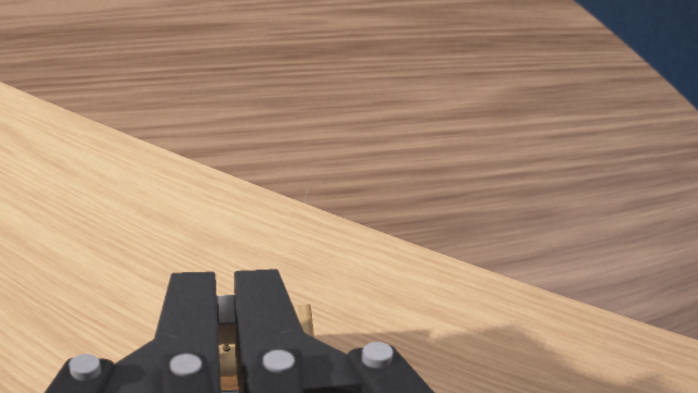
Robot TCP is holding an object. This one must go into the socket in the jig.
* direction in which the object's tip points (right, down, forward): [-0.01, 0.65, 0.76]
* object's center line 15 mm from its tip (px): (226, 319)
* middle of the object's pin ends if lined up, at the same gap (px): (226, 342)

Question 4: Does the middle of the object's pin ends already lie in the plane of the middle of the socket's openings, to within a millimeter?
yes
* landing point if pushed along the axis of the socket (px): (226, 342)
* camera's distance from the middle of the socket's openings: 13.2 cm

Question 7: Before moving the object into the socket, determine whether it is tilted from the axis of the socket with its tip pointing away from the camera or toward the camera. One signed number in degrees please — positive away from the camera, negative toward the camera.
+0.3
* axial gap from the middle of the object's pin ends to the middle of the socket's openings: 0.2 mm
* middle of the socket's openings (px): (226, 342)

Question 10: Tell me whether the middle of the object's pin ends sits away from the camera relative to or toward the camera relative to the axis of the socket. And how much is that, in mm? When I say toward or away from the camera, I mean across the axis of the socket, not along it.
0.0 mm
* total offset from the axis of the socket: 0.0 mm
